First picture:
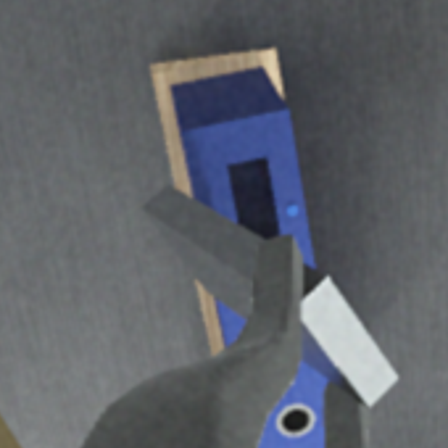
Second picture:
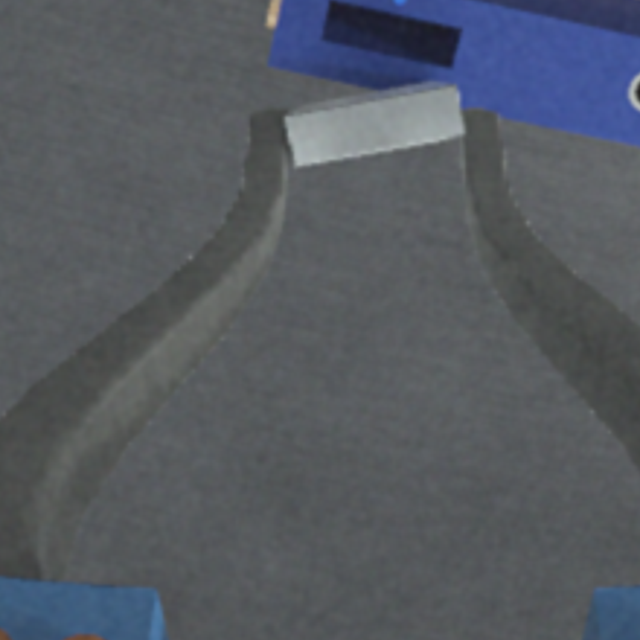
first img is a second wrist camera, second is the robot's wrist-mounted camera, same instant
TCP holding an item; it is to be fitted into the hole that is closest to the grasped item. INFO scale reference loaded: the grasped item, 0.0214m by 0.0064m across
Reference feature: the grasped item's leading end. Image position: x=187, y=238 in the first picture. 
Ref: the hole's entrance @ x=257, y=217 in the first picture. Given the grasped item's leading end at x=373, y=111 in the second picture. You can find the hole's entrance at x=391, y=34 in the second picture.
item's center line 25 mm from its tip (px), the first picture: x=253, y=282
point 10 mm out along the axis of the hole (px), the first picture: x=266, y=240
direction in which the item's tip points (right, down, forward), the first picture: [-0.51, -0.24, 0.83]
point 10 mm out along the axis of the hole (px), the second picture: x=390, y=54
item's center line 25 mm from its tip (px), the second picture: x=374, y=117
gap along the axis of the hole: 2 mm
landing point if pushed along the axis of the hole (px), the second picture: x=374, y=106
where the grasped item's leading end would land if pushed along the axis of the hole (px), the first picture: x=186, y=233

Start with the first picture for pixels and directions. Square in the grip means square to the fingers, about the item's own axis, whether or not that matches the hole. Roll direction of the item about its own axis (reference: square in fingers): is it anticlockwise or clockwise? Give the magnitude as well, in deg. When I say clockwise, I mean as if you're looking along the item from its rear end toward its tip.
10 degrees anticlockwise

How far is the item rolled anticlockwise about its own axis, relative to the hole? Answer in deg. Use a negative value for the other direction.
23

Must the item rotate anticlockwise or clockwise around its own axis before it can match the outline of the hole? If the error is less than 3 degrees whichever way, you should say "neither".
clockwise

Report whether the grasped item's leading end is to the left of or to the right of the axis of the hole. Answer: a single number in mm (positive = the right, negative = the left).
-13

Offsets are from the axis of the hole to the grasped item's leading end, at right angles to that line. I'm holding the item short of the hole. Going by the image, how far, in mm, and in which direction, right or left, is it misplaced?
13 mm, left

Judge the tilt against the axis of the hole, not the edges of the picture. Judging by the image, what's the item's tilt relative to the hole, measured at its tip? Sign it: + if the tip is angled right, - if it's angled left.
-20°

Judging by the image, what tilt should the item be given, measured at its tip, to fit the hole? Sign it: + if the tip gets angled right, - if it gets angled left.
20°

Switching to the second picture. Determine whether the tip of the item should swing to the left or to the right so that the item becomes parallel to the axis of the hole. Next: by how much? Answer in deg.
1 degree right

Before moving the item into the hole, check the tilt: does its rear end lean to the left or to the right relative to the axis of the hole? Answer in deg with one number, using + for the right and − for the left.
1
